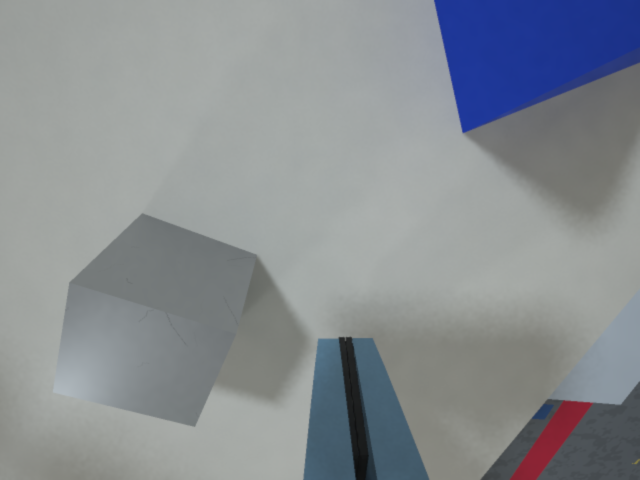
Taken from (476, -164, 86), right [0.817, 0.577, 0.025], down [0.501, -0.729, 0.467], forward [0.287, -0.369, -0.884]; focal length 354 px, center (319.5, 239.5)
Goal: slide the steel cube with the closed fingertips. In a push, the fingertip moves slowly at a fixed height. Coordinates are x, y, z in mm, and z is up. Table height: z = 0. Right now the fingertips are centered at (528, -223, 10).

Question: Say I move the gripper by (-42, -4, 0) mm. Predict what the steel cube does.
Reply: It slides, and turns counterclockwise by about 25° (seen from above).

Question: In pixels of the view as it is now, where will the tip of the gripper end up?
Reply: (208, 297)

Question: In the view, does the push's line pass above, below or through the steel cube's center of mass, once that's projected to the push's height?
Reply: Above it
